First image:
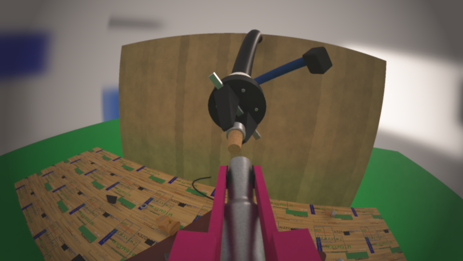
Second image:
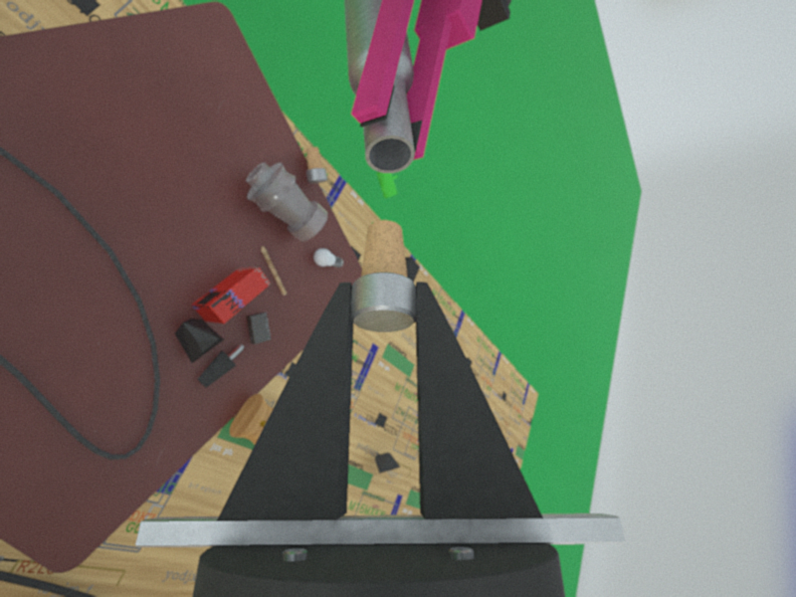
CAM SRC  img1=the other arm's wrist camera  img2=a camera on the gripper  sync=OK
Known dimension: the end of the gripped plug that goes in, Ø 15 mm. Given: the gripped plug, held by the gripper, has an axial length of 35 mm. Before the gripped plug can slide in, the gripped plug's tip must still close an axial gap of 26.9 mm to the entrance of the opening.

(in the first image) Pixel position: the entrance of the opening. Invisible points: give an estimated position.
[239, 164]
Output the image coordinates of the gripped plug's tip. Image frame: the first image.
[234, 149]
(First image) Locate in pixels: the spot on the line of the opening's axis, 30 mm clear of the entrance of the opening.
[239, 140]
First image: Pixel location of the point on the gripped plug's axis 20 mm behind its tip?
[235, 137]
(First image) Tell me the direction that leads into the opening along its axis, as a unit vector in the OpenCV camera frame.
[0.00, 0.59, -0.80]
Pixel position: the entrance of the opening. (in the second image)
[390, 155]
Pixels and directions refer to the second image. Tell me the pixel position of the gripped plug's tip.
[384, 230]
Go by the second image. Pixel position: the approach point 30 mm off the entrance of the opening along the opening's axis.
[397, 222]
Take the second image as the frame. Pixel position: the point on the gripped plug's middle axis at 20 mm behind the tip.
[384, 280]
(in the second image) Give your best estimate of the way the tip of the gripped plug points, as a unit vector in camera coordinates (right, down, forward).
[-0.01, -0.90, 0.43]
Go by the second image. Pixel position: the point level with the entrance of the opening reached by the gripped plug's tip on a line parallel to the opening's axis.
[379, 173]
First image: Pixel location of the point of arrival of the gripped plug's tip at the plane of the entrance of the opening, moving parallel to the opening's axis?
[234, 171]
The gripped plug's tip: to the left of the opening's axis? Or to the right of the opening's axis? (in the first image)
left
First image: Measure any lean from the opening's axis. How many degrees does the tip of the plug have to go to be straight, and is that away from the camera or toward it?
4°, away from the camera
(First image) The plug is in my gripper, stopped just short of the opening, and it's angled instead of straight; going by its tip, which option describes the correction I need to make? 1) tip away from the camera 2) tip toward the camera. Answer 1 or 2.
1
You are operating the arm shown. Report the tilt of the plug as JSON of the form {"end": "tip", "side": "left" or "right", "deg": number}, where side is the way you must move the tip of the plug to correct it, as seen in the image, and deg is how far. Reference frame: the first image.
{"end": "tip", "side": "right", "deg": 2}
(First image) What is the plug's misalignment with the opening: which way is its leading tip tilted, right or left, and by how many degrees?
Left, 2 degrees
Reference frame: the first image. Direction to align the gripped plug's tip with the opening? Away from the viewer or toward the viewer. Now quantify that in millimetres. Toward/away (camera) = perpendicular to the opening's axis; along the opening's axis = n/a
8 mm toward
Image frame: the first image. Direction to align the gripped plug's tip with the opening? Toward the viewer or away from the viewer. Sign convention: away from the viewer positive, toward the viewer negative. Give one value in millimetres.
-8
